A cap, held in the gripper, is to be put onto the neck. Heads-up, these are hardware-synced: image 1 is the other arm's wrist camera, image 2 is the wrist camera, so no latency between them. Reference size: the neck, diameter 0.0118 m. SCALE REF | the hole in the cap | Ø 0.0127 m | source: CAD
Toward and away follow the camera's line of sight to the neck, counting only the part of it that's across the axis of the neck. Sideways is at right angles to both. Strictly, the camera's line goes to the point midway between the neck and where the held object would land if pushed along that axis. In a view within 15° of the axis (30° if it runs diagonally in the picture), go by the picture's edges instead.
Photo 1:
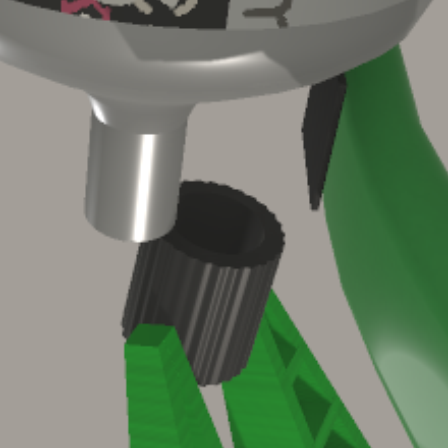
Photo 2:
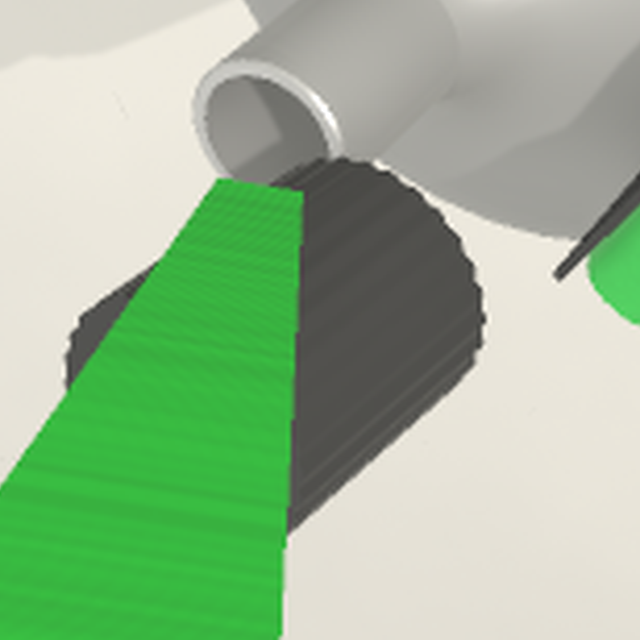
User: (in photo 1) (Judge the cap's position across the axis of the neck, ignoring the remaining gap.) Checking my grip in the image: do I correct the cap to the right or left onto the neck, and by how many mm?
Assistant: Left, 11 mm

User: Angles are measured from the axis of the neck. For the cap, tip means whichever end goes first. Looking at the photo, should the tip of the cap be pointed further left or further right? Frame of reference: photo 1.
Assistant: It should be pointed further left.

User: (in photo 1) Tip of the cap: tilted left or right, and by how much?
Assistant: Right by 6.0°

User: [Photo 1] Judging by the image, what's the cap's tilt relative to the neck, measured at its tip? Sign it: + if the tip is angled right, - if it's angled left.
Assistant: 6.0°

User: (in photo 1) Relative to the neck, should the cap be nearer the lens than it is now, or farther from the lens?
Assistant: Nearer
